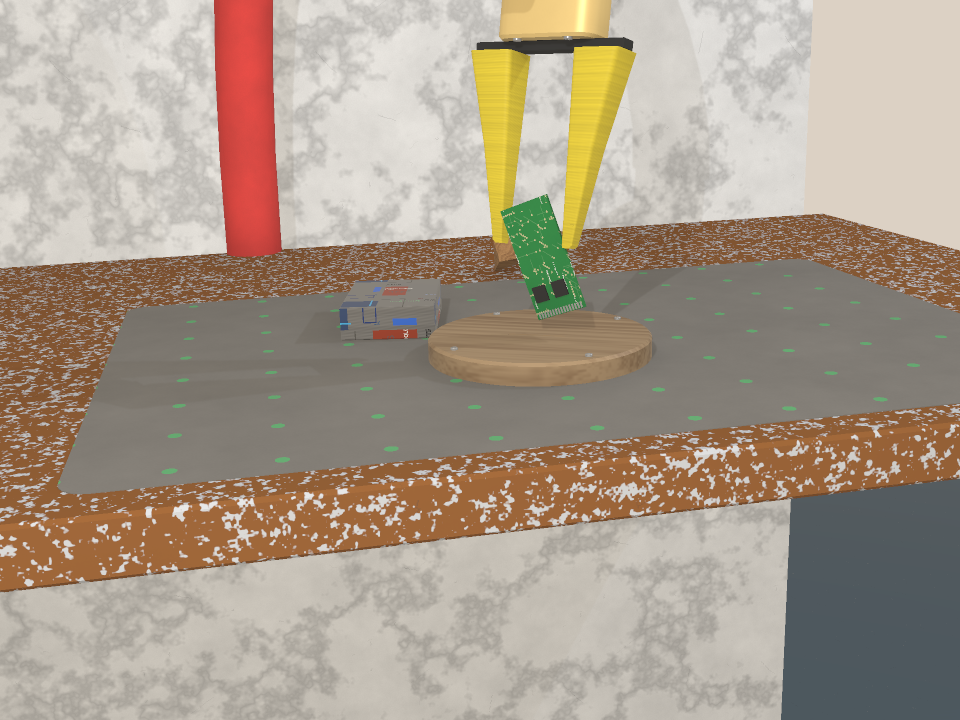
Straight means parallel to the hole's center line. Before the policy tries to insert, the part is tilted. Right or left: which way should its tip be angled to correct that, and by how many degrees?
Left, 18.5 degrees
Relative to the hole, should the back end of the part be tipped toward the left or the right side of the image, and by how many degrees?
Toward the right side, 18.5 degrees
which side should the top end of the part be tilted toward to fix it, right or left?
right
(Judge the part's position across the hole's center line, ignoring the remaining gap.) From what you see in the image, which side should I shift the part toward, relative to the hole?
The left
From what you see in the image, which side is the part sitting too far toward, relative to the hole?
The right
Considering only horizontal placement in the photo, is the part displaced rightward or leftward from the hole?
It's displaced rightward.
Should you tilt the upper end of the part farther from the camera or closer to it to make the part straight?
closer
